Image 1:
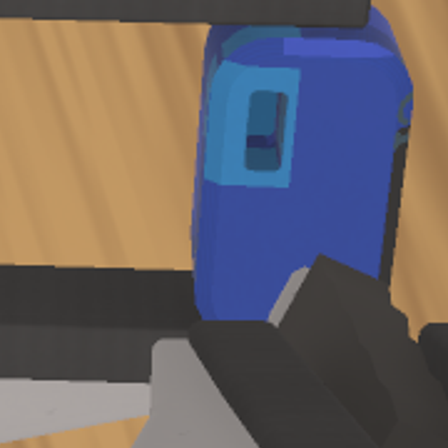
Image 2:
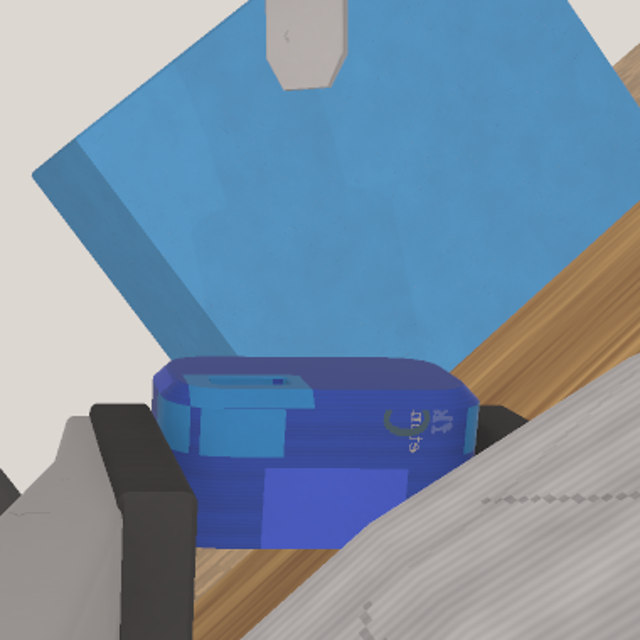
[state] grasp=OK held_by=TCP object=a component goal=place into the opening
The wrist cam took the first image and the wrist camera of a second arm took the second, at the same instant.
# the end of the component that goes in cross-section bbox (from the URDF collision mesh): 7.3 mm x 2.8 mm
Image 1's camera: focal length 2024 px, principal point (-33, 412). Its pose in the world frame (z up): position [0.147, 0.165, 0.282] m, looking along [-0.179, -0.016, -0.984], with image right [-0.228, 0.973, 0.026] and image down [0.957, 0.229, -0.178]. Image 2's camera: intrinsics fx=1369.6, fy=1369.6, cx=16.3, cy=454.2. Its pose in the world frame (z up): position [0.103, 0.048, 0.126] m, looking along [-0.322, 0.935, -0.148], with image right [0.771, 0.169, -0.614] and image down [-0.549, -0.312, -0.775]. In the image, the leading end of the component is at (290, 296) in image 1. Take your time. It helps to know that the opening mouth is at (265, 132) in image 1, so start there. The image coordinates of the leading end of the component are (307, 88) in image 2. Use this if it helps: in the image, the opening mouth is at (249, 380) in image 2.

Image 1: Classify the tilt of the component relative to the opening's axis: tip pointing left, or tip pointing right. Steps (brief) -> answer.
Tip at (290, 296)
10 mm back along its center line: (311, 343)
If it were straight, that would be at (298, 348)
The difference has a component of 12.9 px right
At about 12.66 px/mm, that's 12.9 / 12.66 = 1.0 mm
Its rear end leans asin(1.0 / 10) = 6° that way, so its tip points left
Final answer: Left
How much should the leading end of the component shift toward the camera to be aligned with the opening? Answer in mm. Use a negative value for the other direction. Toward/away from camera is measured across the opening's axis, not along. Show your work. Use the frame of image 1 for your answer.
Image 1: tip at (290, 296), opening at (265, 132)
Image 2: tip at (307, 88), opening at (249, 380)
Let g be the gap along the axis, d the offset away from image 1's camera, and s the offset to the right in image 1
s ≈ -0.3 mm
In image 1 it looks 13.8 mm out along the axis: 0.35 g + 0.94 d = 13.8
In image 2 it looks 28.1 mm out along the axis: 0.98 g + 0.09 d + 0.19 s = 28.1
Solving: g = 28.4 mm, d = 4.1 mm
Final answer: 4.1
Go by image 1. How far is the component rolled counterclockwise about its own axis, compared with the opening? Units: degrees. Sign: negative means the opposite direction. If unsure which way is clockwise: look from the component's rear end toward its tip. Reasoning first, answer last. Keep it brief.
Across its tip, its midline runs from (278, 317) to (302, 274)
Matched to the opening, that would run from (287, 319) to (292, 272)
So it's rolled about 24° clockwise
Final answer: -24
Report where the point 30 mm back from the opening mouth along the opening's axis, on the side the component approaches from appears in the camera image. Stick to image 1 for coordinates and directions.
(287, 258)
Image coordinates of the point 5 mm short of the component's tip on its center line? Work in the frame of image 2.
(306, 34)
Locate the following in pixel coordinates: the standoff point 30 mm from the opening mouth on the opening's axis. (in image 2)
(266, 71)
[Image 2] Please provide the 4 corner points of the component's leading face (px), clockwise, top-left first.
(282, 89), (327, 86), (331, 87), (286, 90)
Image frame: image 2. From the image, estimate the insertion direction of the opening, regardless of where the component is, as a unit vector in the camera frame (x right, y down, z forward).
[-0.01, 0.96, 0.27]
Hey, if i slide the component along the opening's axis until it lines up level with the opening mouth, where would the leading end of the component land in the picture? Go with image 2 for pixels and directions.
(289, 379)
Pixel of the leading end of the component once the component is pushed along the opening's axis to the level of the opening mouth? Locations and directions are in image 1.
(269, 173)
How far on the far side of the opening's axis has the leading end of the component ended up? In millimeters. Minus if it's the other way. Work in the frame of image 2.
1.5
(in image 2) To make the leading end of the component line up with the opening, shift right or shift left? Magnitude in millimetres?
Left, 3.9 mm
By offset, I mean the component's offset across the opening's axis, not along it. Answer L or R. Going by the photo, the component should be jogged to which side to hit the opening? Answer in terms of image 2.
L
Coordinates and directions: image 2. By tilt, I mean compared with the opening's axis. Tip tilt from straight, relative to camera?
5° toward the camera.
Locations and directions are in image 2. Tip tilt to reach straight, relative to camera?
5° away from the camera.
